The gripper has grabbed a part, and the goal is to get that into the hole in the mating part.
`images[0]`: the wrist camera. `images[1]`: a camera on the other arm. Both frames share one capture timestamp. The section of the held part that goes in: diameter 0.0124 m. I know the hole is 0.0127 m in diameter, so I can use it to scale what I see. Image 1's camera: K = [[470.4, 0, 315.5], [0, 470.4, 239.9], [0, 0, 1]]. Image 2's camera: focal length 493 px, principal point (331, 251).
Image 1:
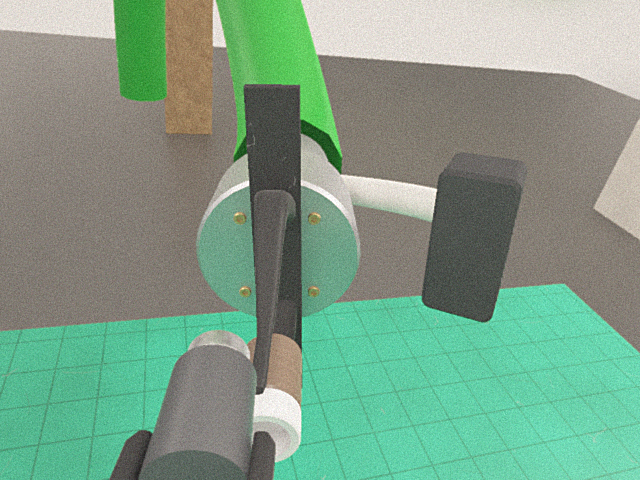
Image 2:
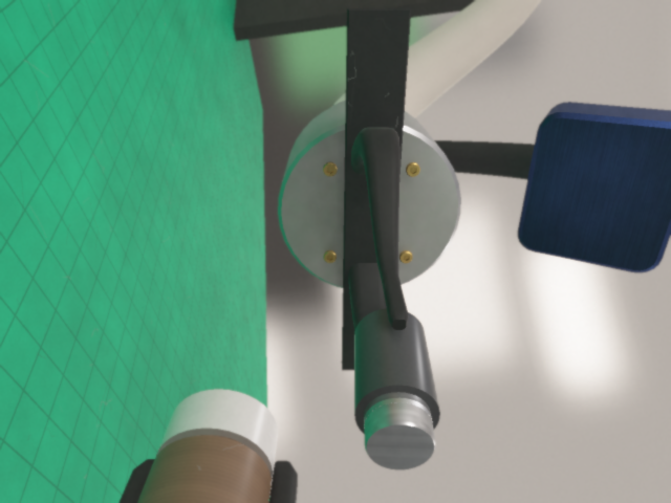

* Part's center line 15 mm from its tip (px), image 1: (208, 409)
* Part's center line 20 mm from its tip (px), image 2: (392, 367)
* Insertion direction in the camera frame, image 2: [-0.01, 0.46, -0.89]
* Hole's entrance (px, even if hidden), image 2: (225, 428)
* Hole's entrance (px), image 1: (264, 440)
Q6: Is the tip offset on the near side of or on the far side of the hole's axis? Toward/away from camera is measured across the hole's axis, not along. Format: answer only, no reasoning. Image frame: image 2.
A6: Far side
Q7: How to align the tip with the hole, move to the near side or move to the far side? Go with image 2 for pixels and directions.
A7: Near side
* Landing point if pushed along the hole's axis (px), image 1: (221, 343)
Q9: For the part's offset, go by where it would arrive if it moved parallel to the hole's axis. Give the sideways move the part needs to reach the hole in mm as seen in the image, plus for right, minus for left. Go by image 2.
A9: -29.5 mm
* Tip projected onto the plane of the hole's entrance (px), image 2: (402, 462)
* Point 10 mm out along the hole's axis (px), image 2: (236, 385)
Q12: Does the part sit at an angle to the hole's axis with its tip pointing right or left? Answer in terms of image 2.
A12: Left
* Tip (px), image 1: (219, 353)
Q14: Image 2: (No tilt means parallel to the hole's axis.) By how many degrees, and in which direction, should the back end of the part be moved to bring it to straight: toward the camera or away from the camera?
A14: 3°, away from the camera
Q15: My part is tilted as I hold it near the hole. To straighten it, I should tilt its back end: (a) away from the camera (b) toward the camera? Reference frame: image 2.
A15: a
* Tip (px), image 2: (400, 448)
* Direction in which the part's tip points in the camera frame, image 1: [-0.06, -0.44, 0.90]
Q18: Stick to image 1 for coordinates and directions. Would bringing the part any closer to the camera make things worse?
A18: Yes
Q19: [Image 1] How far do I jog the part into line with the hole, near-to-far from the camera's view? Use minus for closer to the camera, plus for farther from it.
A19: +27.4 mm
